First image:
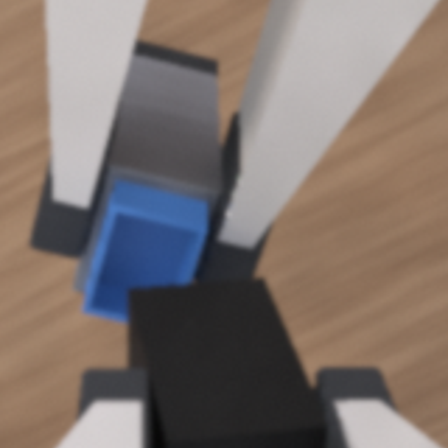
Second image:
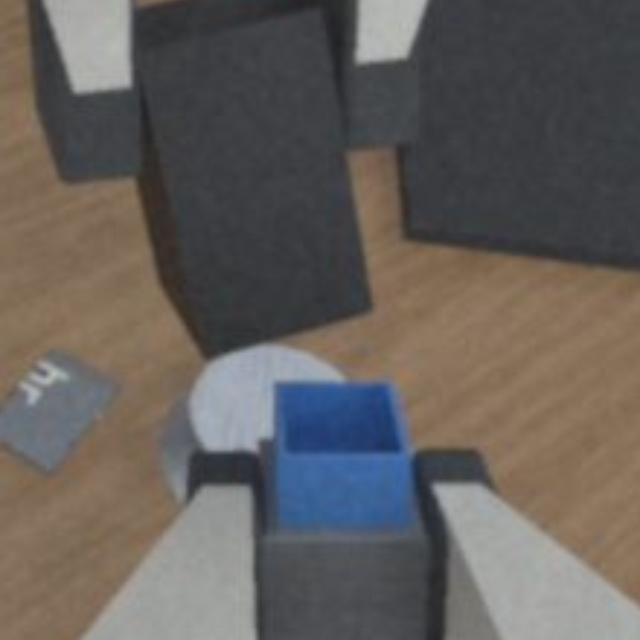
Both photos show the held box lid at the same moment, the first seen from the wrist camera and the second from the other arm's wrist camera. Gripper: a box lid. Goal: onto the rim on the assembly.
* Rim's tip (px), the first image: (143, 270)
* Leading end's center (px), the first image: (194, 353)
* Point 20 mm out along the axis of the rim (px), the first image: (138, 345)
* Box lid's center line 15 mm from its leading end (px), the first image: (215, 419)
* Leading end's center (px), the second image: (260, 299)
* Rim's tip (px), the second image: (339, 417)
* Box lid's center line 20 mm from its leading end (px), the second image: (225, 129)
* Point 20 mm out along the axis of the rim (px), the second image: (342, 249)
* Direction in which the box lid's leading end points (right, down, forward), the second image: [0.19, 0.92, 0.34]
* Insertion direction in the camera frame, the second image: [0.01, 0.94, 0.34]
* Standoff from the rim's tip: 12.8 mm
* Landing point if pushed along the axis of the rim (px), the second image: (261, 403)
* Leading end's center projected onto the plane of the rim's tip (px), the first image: (194, 305)
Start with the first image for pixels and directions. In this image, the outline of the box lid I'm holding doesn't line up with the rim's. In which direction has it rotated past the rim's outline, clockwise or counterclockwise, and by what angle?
Counterclockwise, 15°.
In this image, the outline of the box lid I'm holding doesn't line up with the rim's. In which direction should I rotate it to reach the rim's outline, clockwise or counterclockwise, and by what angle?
Clockwise, 15°.
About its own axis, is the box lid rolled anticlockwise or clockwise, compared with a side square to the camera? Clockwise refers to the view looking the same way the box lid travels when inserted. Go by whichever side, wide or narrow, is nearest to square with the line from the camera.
Clockwise
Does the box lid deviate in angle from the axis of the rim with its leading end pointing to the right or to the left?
Left
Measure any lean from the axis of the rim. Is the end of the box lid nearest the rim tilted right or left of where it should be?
left
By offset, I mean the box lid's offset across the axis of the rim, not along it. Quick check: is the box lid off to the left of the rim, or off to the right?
It's off to the right.
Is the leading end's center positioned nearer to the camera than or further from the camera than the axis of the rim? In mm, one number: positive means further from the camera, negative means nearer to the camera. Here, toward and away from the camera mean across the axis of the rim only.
5.6
